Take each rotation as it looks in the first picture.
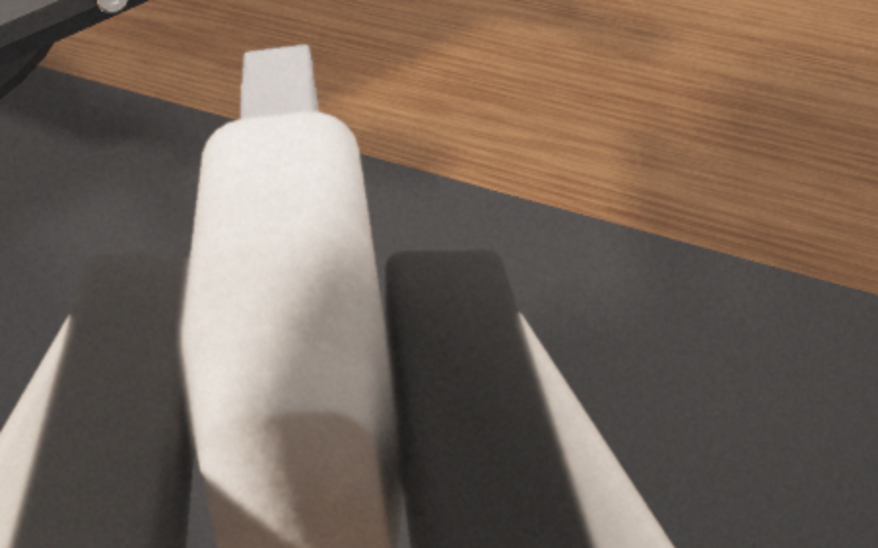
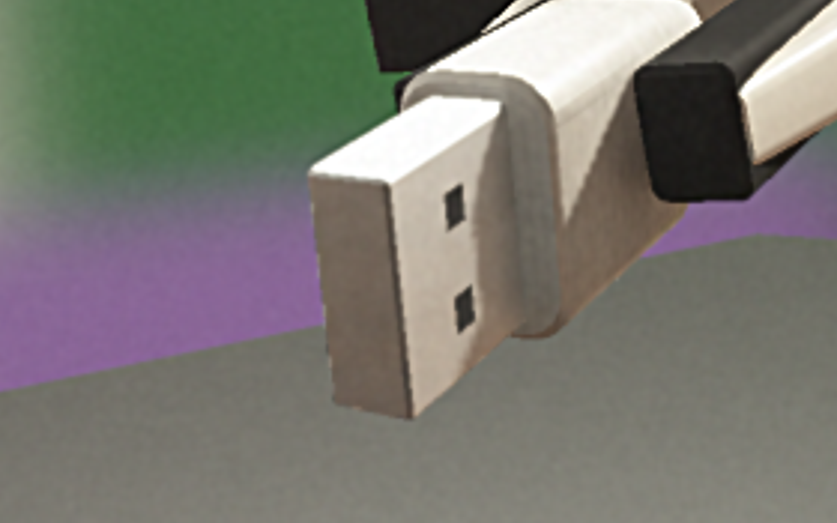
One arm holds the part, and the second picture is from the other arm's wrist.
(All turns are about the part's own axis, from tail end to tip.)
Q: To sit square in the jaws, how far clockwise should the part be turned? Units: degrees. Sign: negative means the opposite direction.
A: 6
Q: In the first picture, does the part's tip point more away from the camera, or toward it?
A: Away
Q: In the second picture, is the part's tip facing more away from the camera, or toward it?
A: Toward
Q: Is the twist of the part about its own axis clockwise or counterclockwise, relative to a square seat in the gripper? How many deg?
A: Counterclockwise, 6°
